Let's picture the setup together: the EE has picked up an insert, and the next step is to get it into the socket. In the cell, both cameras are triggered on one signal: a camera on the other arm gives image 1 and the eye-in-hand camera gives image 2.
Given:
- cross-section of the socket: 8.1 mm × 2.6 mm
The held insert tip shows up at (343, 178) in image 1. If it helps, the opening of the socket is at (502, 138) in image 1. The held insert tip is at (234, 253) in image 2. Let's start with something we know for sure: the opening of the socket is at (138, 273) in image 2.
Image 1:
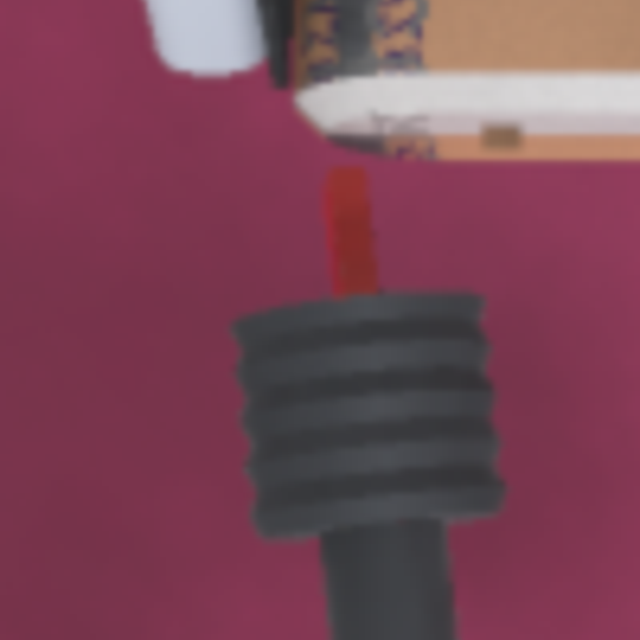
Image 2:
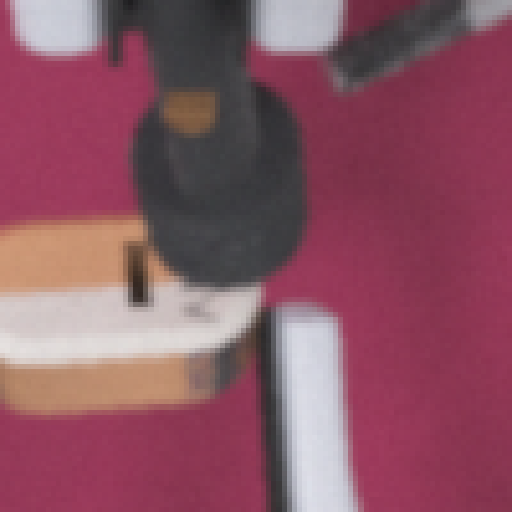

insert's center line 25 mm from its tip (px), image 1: (385, 560)
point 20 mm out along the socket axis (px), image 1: (502, 444)
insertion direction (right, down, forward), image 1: [0.00, -1.00, 0.05]
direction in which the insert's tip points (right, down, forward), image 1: [-0.11, -0.99, 0.05]
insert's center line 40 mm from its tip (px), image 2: (195, 40)
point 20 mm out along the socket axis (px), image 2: (134, 181)
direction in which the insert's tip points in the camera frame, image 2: [0.11, 0.38, 0.92]
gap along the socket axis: 2.6 mm
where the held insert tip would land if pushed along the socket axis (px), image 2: (233, 264)
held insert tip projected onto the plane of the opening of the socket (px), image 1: (343, 138)

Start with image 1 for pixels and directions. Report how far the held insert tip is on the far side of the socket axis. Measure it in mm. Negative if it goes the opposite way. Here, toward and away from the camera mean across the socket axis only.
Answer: +0.8

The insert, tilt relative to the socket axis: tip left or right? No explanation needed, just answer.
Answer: left

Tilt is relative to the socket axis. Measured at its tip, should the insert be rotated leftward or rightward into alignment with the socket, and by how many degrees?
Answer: Rightward, 6.5°

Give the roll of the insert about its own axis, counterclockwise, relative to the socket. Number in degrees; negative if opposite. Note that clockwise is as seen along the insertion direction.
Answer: -9.3

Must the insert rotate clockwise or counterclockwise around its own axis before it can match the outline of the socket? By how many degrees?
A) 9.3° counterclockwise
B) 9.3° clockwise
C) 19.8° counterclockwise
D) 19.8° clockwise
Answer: A
